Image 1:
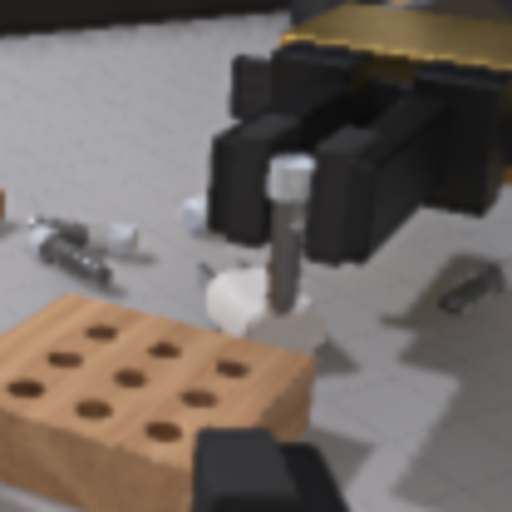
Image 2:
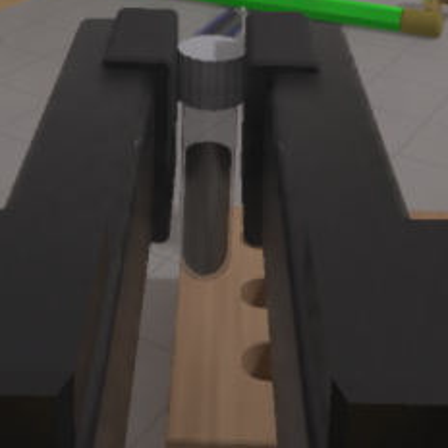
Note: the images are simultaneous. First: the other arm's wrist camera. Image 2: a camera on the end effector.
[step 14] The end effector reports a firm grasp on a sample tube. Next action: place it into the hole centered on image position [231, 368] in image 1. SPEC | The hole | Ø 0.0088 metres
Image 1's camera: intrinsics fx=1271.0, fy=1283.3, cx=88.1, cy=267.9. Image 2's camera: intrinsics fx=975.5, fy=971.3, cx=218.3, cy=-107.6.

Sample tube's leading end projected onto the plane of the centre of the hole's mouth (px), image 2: [201, 364]
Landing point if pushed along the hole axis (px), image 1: [274, 377]
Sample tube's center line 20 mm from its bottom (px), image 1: [287, 235]
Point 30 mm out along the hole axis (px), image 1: [241, 249]
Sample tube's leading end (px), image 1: [280, 317]
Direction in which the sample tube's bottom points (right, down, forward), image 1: [-0.02, 0.93, 0.38]
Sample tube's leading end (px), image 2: [204, 276]
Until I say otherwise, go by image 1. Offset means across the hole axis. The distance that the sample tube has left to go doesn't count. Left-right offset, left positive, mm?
-10 mm
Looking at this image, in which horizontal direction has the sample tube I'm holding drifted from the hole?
To the right.
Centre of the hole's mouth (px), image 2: [268, 360]
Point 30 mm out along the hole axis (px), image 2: [275, 185]
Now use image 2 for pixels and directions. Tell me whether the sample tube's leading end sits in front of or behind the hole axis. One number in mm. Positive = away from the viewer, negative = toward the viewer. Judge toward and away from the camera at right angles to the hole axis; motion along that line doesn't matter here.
-2
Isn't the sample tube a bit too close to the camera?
Yes
